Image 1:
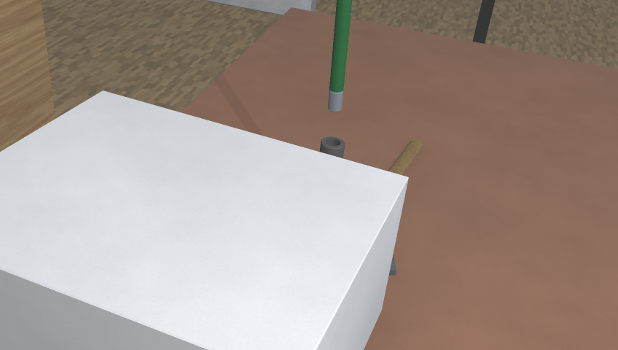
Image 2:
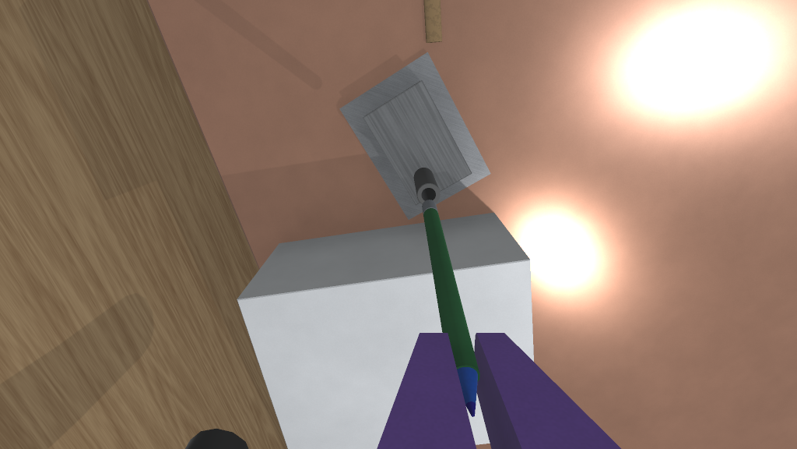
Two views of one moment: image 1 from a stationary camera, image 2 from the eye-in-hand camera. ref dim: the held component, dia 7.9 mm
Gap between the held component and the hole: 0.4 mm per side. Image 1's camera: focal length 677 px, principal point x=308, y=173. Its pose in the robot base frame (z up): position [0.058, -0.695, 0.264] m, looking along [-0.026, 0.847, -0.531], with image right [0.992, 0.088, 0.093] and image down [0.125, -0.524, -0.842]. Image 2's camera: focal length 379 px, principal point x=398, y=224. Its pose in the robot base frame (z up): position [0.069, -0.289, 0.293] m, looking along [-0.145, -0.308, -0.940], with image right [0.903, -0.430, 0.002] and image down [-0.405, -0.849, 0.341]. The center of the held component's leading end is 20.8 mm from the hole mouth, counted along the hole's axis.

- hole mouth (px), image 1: x=333, y=142
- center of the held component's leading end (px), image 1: x=334, y=109
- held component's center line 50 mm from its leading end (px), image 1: x=342, y=26
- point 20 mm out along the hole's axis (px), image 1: x=336, y=111
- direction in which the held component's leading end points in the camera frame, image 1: [-0.06, 0.81, 0.59]
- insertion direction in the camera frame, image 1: [-0.09, 0.84, 0.53]
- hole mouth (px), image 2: x=428, y=194
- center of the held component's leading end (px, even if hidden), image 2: x=428, y=205
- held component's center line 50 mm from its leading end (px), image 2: x=437, y=248
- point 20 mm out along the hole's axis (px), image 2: x=431, y=204
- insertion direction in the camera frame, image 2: [0.00, -0.34, 0.94]
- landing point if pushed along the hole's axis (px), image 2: x=426, y=195
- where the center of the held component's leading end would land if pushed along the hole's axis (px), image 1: x=330, y=141
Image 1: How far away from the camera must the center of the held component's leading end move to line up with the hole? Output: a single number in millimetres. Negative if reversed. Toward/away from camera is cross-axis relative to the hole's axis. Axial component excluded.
-0.1
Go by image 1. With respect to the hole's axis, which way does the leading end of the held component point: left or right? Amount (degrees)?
right, 2 degrees
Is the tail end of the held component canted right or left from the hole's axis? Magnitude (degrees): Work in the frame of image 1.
left, 2 degrees
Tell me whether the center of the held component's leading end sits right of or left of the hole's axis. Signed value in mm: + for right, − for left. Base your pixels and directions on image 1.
-1.5
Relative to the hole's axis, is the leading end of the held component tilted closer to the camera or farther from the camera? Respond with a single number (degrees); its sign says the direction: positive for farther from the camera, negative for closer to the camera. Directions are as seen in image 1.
4
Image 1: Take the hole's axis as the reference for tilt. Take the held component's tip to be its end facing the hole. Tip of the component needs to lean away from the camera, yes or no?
No
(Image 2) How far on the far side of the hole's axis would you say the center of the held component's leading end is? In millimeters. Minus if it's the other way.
0.1
